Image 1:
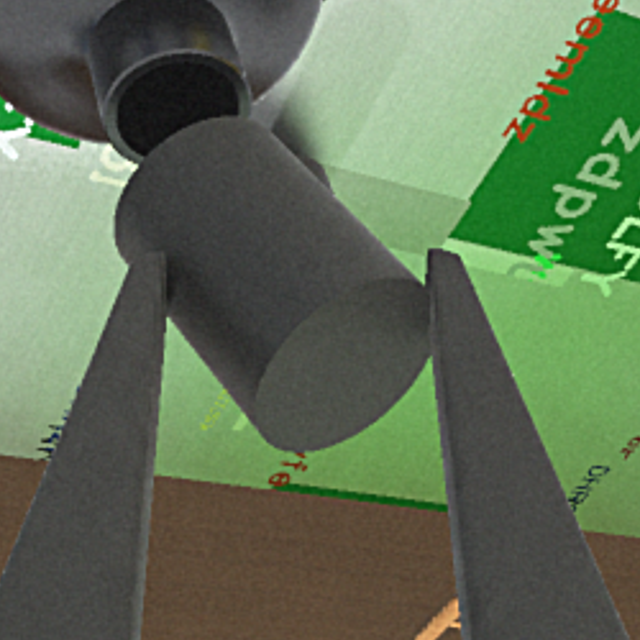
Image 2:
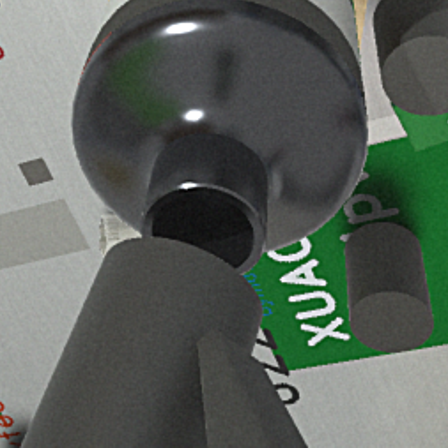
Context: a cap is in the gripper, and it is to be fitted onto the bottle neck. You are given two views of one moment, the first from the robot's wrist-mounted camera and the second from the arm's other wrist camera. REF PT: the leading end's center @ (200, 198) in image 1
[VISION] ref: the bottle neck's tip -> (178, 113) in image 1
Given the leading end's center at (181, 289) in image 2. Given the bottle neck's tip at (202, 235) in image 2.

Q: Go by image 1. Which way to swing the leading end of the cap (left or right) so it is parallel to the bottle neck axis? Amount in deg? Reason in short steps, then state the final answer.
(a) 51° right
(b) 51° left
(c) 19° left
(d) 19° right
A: Leading end at (200, 198)
20 mm back along its center line: (298, 309)
If it were straight, that would be at (236, 329)
The difference has a component of 64.9 px right
At about 10.11 px/mm, that's 64.9 / 10.11 = 6.4 mm
Its tail end leans asin(6.4 / 20) = 19° that way, so its leading end points left
=> d

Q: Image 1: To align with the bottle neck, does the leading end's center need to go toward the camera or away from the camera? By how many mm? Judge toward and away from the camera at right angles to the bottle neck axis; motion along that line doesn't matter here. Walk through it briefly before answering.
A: Image 1: leading end at (200, 198), bottle neck at (178, 113)
Image 2: leading end at (181, 289), bottle neck at (202, 235)
Let g be the gap along the axis, d the offset away from image 1's camera, and s the offset to the right in image 1
s ≈ -0.2 mm
In image 1 it looks 9.5 mm out along the axis: 0.62 g + 0.78 d = 9.5
In image 2 it looks 7.1 mm out along the axis: 0.63 g - 0.35 d + 0.69 s = 7.1
Solving: g = 12.7 mm, d = 2.1 mm
=> Toward, 2.1 mm
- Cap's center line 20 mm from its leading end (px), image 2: (129, 431)
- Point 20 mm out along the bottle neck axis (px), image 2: (189, 339)
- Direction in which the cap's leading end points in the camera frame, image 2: [0.38, -0.64, 0.67]
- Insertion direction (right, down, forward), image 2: [0.20, -0.45, 0.87]
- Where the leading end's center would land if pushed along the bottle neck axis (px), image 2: (190, 227)
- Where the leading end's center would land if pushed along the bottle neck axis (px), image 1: (180, 127)
